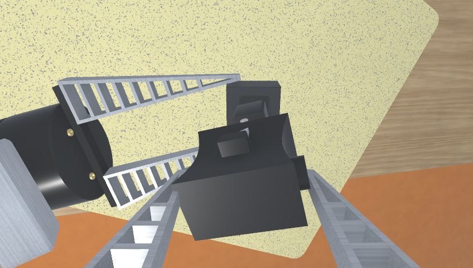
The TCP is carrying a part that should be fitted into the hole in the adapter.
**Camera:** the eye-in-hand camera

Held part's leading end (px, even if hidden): x=253, y=115
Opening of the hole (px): x=255, y=111
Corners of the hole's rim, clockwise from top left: x=239, y=95, x=271, y=95, x=270, y=126, x=239, y=126
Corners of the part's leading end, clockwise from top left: x=236, y=106, x=263, y=99, x=270, y=125, x=243, y=130
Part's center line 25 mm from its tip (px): x=250, y=133
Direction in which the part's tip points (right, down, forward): [0.10, -0.44, 0.89]
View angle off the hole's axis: 17 degrees
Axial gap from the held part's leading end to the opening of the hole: 6 mm
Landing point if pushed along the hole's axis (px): x=253, y=113
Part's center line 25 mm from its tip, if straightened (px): x=255, y=129

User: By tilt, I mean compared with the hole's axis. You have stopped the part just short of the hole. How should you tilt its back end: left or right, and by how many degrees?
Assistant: Right, 6°

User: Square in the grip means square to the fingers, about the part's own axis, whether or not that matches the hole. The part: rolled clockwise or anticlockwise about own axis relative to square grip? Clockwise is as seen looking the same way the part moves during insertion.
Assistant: Anticlockwise

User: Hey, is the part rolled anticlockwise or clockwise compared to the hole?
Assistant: Anticlockwise

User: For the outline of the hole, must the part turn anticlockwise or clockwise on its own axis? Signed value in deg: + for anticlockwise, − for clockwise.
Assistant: -15

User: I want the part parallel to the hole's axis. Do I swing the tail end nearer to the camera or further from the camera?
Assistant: Nearer

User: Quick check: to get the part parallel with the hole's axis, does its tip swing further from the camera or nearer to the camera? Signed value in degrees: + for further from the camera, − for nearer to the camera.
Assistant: 4

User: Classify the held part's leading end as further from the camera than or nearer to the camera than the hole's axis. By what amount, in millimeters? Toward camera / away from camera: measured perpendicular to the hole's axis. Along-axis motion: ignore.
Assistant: 1 mm further
